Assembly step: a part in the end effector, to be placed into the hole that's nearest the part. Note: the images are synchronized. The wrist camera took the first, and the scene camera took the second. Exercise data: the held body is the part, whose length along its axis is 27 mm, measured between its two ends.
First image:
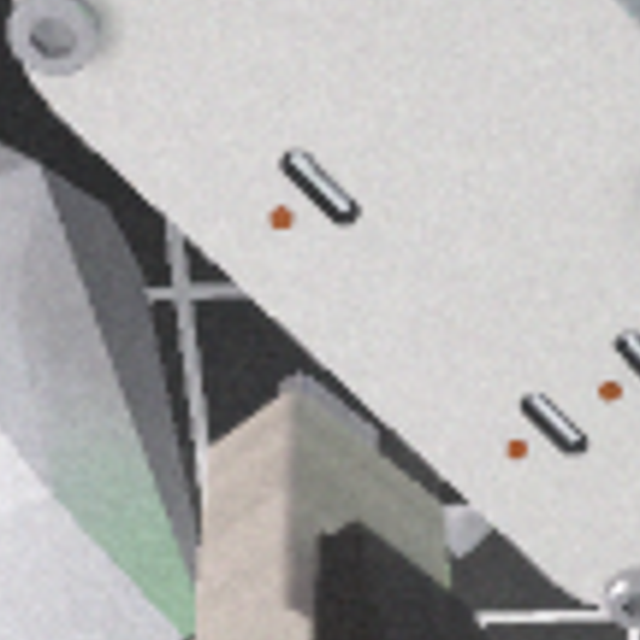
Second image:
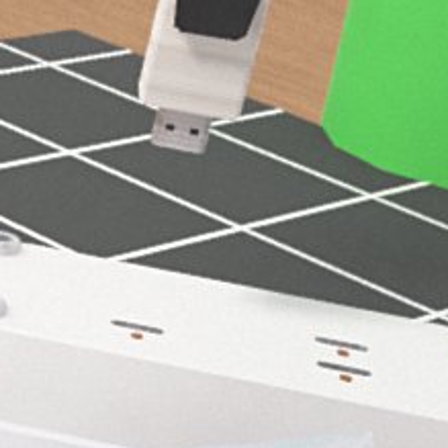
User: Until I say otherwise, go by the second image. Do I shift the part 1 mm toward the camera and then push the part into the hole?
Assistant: Not yet. Turn the part 3.3° clockwise, as seen from its rear end. Then make that move, and slide it straight in.
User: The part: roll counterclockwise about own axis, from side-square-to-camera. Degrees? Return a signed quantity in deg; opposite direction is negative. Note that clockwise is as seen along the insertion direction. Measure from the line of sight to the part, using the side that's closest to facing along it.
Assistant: 6.4
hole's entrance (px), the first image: [320, 188]
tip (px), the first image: [329, 409]
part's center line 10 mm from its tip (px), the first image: [327, 508]
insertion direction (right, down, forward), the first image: [0.00, -0.65, 0.76]
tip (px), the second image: [177, 146]
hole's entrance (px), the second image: [137, 327]
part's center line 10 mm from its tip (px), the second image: [192, 86]
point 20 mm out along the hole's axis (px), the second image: [163, 209]
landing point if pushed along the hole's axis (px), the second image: [137, 325]
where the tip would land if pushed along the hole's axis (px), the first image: [328, 183]
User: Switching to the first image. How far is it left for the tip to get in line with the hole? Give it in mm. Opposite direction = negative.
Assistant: 1
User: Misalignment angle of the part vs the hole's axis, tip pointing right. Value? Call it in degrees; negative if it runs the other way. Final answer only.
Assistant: 0.6
